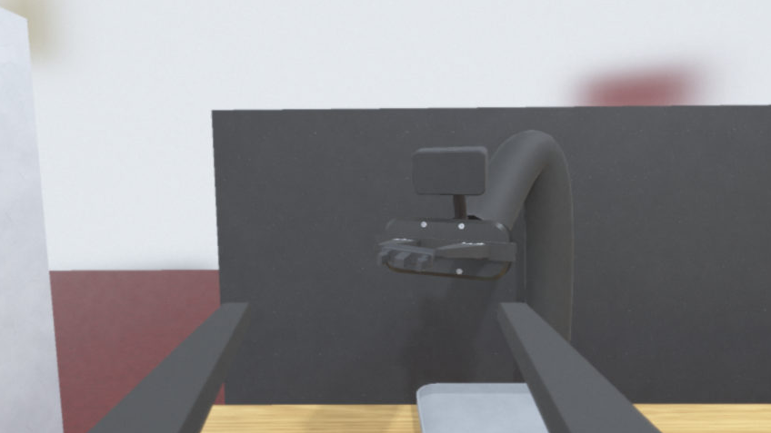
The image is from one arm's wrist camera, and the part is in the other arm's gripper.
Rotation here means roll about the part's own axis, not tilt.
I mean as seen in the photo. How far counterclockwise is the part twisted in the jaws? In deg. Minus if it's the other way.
-5.0
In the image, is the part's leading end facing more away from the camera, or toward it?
toward
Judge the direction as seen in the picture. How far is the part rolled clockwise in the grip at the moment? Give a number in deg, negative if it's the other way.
5.0
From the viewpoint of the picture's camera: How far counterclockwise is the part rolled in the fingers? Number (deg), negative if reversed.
-5.0
